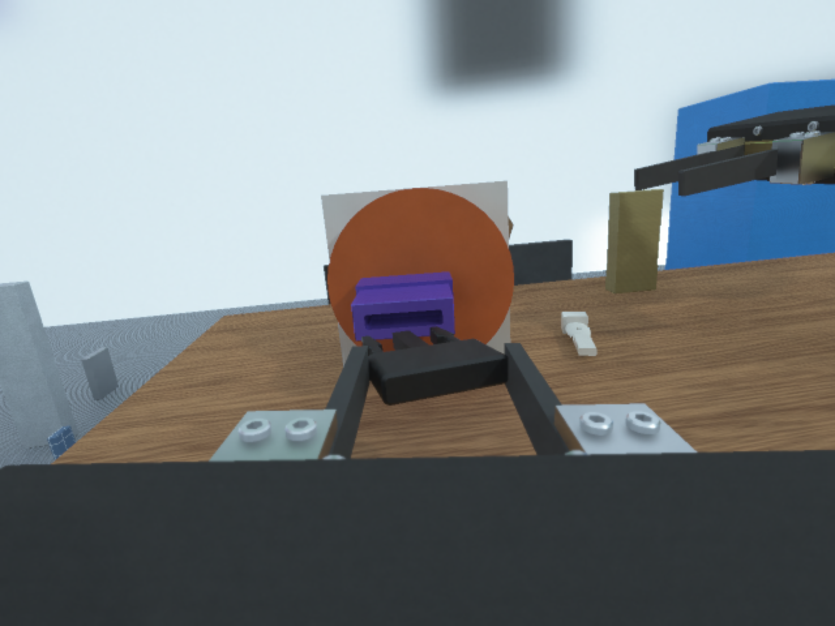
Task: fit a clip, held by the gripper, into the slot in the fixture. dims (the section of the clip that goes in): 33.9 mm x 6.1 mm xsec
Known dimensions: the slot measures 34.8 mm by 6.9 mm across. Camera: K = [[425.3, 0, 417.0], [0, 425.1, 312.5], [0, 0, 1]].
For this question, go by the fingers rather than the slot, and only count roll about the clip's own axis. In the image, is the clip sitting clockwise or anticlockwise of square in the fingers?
anticlockwise
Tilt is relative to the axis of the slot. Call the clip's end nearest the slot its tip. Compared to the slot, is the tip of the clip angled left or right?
Left.
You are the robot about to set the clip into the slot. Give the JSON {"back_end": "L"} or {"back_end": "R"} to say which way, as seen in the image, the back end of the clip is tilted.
{"back_end": "R"}
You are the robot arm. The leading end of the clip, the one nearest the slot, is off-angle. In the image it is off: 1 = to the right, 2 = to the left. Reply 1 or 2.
2
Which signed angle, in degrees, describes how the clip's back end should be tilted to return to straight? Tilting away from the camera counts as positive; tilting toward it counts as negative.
+7.7°
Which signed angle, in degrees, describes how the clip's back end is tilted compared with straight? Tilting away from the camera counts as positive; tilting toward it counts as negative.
-7.7°
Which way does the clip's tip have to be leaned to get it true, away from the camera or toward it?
Toward
